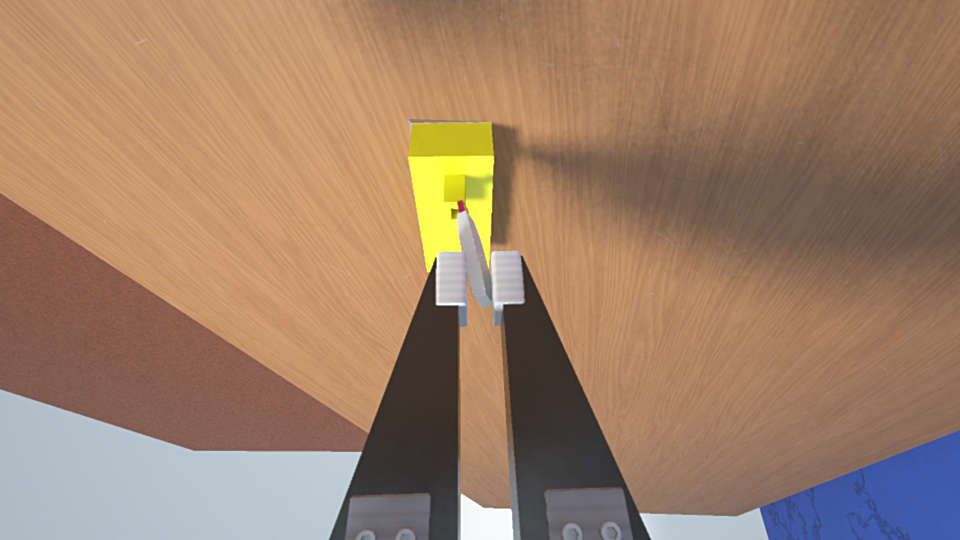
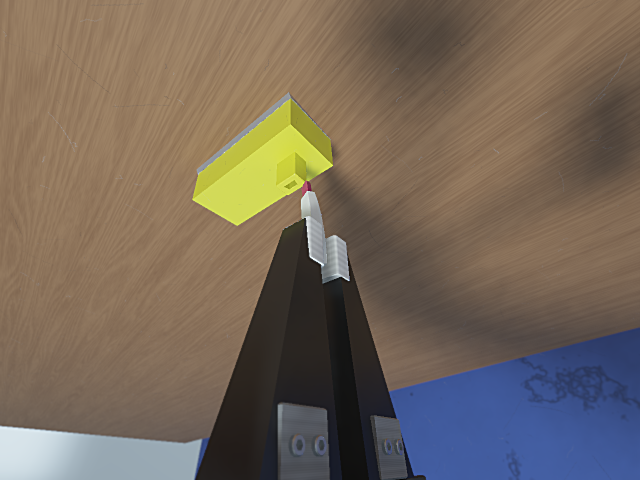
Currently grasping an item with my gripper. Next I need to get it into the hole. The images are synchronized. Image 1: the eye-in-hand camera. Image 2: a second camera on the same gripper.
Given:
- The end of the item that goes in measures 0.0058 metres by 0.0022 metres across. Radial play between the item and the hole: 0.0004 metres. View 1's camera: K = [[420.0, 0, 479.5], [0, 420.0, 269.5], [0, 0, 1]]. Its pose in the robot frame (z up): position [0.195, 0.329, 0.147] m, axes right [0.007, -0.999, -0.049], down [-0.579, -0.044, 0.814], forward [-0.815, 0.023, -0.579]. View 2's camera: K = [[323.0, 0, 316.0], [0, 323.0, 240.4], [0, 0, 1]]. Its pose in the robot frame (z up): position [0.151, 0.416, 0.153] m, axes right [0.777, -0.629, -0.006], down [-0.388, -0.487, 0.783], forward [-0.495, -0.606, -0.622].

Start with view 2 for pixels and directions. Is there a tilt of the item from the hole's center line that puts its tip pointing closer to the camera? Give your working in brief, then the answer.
If it were straight, the item would be seen about 45° from end-on
It's seen about 52° from end-on
Its back end leans 52 - 45 = 7° farther from the camera, so its tip points closer to the camera
=> Yes

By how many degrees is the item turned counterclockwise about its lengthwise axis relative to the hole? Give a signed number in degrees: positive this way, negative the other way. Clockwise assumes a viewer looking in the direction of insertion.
25

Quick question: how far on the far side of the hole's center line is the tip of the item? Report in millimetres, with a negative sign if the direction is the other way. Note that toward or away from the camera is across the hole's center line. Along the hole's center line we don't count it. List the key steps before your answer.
View 2: tip at [305, 182], hole at [291, 185]
View 1: tip at [462, 202], hole at [454, 214]
Let g be the gap along the axis, d the offset away from view 2's camera, and s the offset to the right in view 2
s ≈ 6.8 mm
In view 2 it looks -1.3 mm out along the axis: 0.71 g + 0.7 d - 0.02 s = -1.3
In view 1 it looks 2.6 mm across the axis (right is positive): 0.79 d + 0.62 s = 2.6
Solving: g = 0.4 mm, d = -2.0 mm
=> -2.0

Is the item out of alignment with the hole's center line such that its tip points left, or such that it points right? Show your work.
Tip at [305, 182]
10 mm back along its center line: [308, 200]
If it were straight, that would be at [306, 198]
The difference has a component of 2.3 px right
At about 2.21 px/mm, that's 2.3 / 2.21 = 1.0 mm
Its back end leans asin(1.0 / 10) = 6° that way, so its tip points left
=> Left

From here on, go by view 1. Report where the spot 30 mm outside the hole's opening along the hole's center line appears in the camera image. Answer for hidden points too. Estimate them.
[454, 279]

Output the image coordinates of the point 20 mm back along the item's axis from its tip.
[471, 244]

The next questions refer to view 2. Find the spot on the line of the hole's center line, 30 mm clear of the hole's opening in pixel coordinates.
[291, 236]

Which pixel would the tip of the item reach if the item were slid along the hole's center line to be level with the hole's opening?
[305, 182]

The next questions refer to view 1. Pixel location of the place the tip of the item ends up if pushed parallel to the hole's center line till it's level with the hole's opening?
[462, 202]

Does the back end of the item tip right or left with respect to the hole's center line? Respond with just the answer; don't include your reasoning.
Right

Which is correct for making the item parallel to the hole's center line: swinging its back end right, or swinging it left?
Left
